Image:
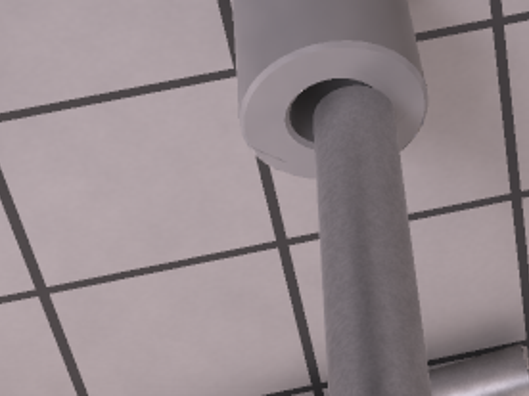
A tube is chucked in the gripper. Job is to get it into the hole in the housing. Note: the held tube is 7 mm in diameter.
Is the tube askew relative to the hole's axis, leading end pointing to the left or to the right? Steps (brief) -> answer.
Leading end at (353, 117)
20 mm back along its center line: (372, 312)
If it were straight, that would be at (386, 322)
The difference has a component of 12.1 px to the left
At about 13.88 px/mm, that's 12.1 / 13.88 = 0.9 mm
Its rear end leans asin(0.9 / 20) = 3° that way, so its leading end points to the right
Final answer: right

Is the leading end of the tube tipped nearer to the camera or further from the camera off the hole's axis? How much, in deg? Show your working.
Leading end at (353, 117)
20 mm back along its center line: (372, 312)
If it were straight, that would be at (386, 322)
The difference has a component of 11.7 px nearer to the camera
At about 8.82 px/mm, that's 11.7 / 8.82 = 1.3 mm
Its rear end leans asin(1.3 / 20) = 4° that way, so its leading end points further from the camera
Final answer: 4 degrees further

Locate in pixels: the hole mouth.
(335, 115)

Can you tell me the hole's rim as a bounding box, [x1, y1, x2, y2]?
[289, 82, 380, 147]

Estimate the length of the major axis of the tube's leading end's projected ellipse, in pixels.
81

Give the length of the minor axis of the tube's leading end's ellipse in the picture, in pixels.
62

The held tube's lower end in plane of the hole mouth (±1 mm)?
yes

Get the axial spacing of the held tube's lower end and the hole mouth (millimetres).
0.4

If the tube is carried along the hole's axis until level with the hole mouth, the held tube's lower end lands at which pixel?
(353, 113)
